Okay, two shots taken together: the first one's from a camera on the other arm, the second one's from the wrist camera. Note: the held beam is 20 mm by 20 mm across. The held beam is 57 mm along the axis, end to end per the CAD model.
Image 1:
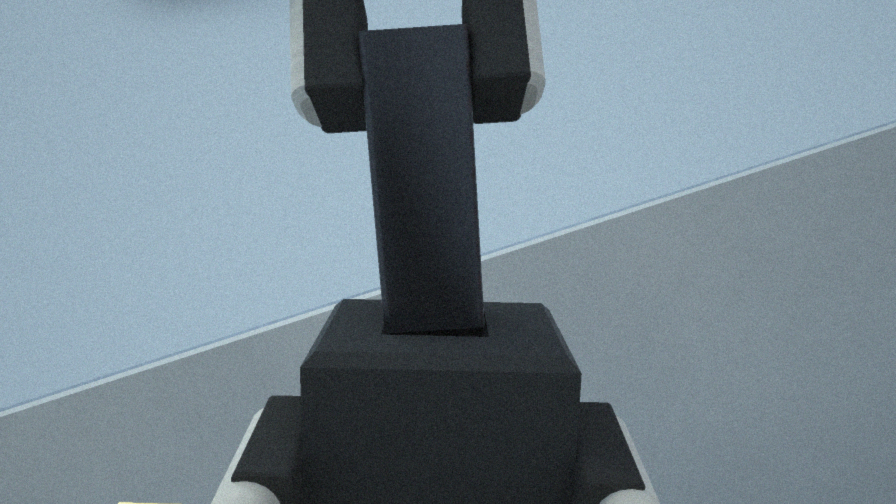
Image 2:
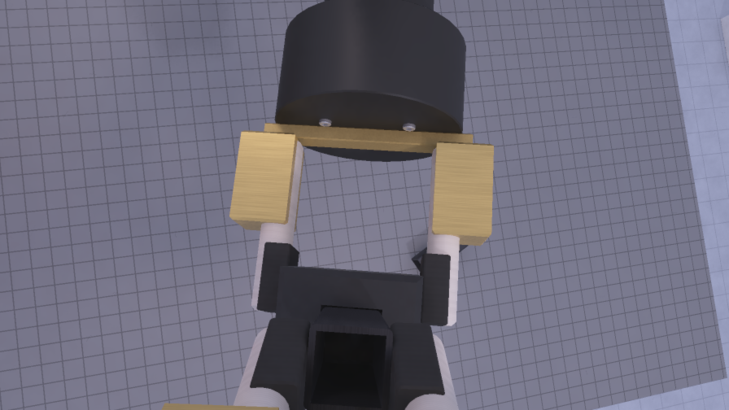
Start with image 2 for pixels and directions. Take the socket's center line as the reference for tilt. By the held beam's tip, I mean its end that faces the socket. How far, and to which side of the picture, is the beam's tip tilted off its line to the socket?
5° to the left
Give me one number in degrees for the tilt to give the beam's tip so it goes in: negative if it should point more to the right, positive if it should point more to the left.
-5°
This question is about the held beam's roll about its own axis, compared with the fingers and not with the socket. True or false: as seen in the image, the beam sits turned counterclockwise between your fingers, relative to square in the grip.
False
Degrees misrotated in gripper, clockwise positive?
+2°
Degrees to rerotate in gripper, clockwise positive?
-2°
